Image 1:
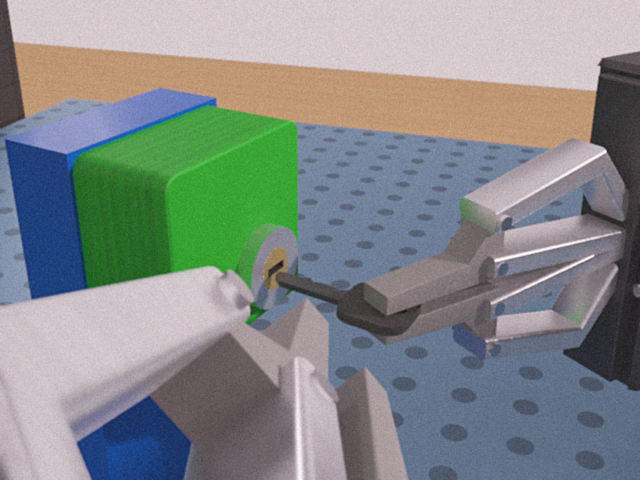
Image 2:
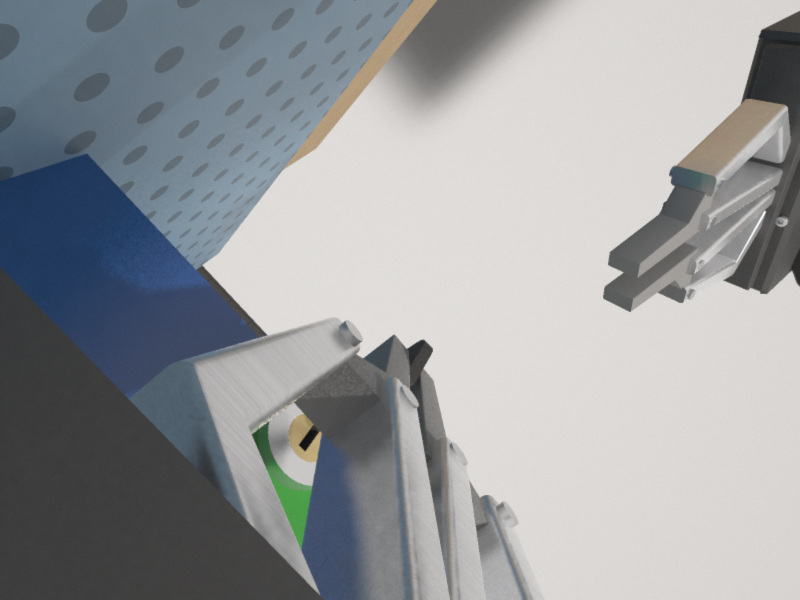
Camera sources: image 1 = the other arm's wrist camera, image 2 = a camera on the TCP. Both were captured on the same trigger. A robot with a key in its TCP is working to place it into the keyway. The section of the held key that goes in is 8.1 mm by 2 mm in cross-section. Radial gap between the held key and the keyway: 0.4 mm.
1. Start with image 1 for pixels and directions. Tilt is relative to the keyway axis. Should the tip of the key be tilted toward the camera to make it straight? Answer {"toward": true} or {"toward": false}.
{"toward": false}

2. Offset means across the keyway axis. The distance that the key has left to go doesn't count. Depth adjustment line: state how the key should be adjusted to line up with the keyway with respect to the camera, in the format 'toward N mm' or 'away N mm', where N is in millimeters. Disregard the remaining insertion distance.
away 1.9 mm

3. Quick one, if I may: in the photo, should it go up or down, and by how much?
Up, 2.0 mm

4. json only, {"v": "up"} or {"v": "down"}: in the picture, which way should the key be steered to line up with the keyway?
{"v": "up"}
